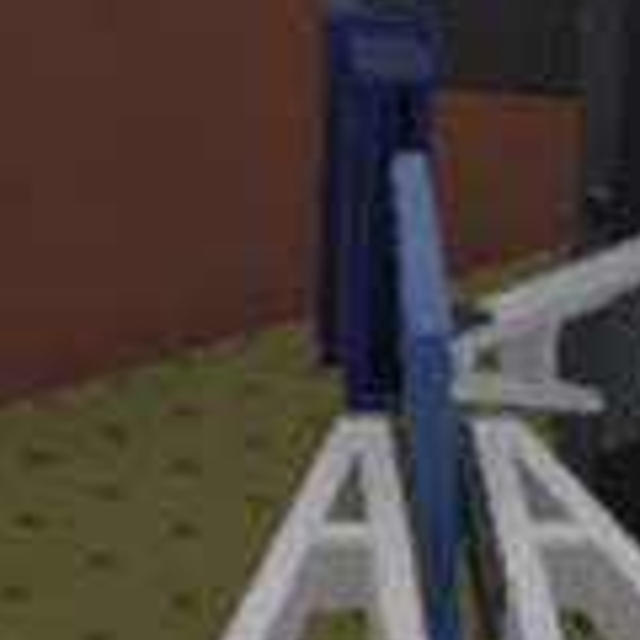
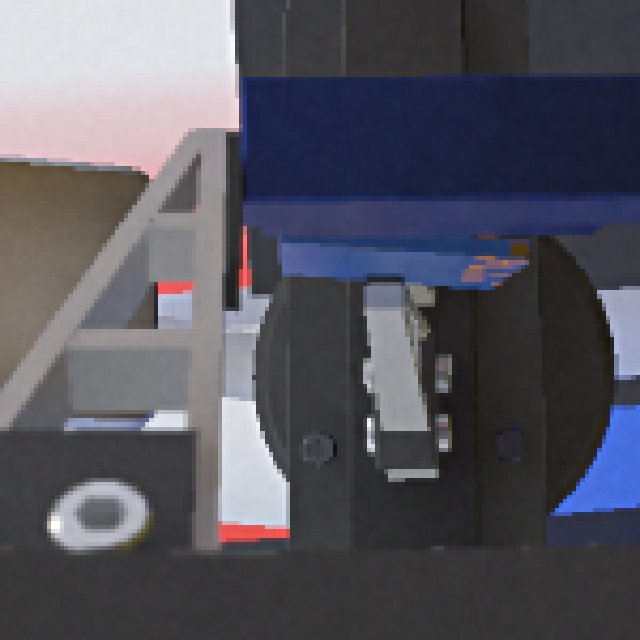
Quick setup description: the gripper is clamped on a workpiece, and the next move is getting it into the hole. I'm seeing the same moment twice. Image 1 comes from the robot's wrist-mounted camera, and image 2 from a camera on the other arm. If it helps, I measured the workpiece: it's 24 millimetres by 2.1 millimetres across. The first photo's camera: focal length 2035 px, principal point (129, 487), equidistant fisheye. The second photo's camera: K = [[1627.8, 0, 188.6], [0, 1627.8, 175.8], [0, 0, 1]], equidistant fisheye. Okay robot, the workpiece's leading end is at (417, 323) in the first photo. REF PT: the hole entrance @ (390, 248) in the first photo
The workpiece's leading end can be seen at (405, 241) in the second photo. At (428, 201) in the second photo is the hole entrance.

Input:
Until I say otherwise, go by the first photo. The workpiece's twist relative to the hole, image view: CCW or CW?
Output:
CCW

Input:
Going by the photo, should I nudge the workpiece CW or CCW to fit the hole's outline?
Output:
Nudge it 5° CW.

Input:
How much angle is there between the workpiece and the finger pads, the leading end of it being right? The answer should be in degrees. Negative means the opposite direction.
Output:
4

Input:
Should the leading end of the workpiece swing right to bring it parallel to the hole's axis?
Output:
no

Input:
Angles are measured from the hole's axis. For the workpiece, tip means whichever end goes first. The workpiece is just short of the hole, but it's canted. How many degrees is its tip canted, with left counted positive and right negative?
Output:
-3°

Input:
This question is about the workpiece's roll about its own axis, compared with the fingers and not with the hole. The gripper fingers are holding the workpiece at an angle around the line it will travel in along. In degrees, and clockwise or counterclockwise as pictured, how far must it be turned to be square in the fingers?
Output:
5 degrees, clockwise

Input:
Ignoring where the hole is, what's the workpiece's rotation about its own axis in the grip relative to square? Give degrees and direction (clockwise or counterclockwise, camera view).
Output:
5° counterclockwise

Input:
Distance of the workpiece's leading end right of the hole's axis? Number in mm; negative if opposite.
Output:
1
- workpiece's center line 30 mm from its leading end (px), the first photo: (437, 522)
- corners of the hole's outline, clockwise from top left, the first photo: (376, 91), (414, 92), (403, 398), (367, 398)
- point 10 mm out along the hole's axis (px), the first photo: (401, 291)
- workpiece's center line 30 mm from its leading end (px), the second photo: (387, 271)
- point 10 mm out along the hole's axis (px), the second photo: (417, 222)
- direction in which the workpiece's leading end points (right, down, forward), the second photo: [-0.07, -0.15, -0.99]
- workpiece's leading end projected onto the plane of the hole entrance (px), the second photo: (423, 206)
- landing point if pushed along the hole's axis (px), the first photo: (396, 243)
